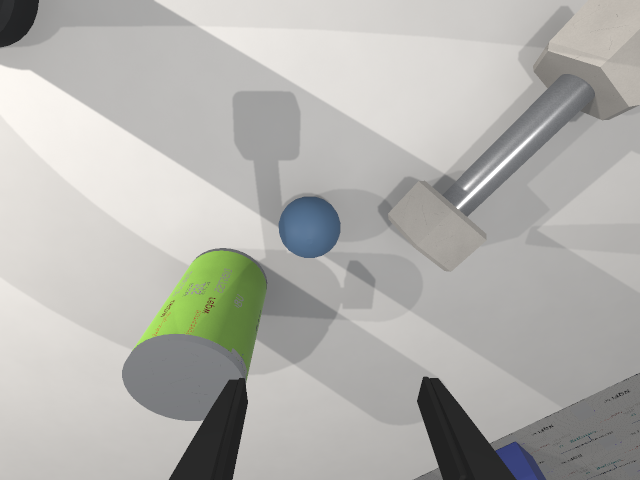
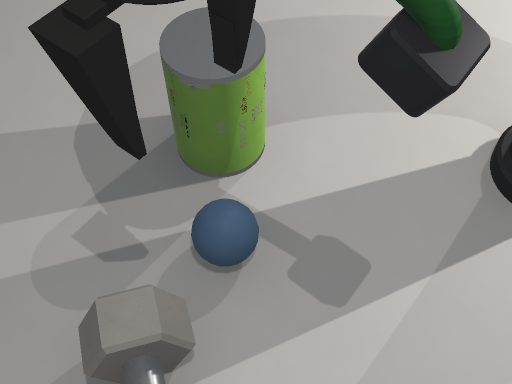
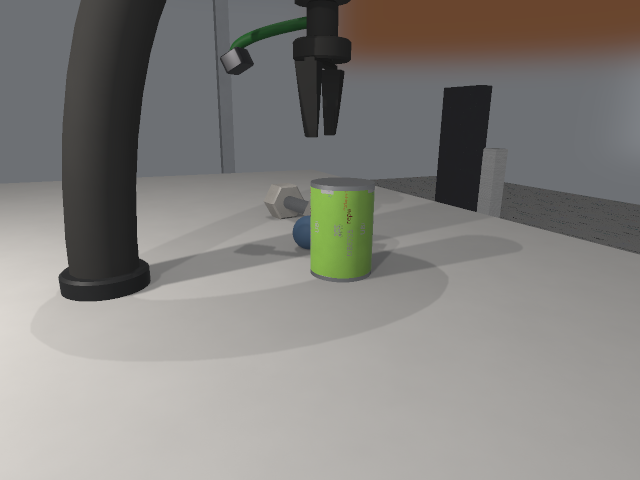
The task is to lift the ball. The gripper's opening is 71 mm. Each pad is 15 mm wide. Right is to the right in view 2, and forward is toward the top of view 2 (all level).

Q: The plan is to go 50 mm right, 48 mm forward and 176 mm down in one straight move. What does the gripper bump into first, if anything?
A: The ball
